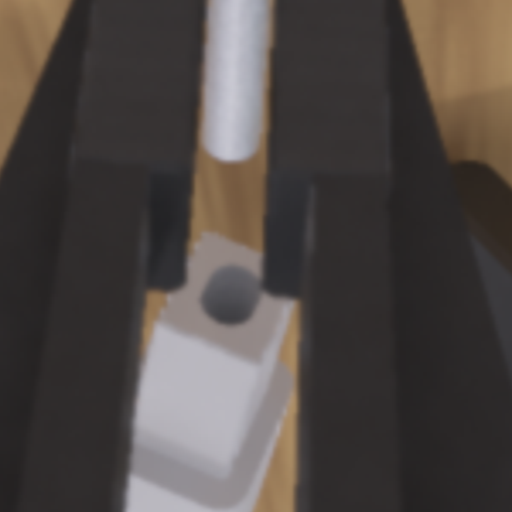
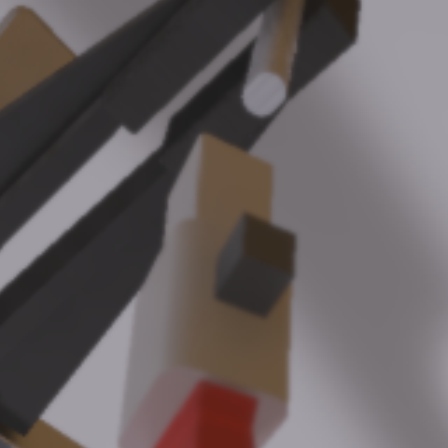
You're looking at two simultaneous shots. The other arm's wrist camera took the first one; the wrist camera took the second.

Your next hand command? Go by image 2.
Swing the grasped part's rear end 6.4 deg left and 3.7 deg to the near side, pivoting on its leading end. Twist it 15.6 deg clockwise, as seen from its rear end. Shift the grasped part 2.8 mm right and 3.0 mm to the near side. Then push it straight on.
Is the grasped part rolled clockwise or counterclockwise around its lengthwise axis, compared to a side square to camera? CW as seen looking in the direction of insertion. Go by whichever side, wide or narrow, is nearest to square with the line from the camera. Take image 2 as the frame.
Clockwise
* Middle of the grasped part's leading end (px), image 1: (231, 294)
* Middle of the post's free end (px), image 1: (232, 131)
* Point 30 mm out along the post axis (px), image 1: (218, 359)
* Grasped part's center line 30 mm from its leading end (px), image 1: (177, 488)
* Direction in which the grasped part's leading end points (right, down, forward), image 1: [0.19, -0.73, -0.66]
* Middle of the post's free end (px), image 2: (264, 94)
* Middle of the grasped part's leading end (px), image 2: (220, 182)
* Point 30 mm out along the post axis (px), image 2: (229, 247)
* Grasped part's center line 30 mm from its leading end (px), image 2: (204, 378)
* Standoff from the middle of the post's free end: 15.5 mm
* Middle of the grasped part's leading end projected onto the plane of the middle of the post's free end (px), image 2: (238, 108)
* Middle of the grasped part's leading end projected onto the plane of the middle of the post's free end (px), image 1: (240, 170)
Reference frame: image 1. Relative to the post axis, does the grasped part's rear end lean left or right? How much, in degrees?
Left, 7.4 deg
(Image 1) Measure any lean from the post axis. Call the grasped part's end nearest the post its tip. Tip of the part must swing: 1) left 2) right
1
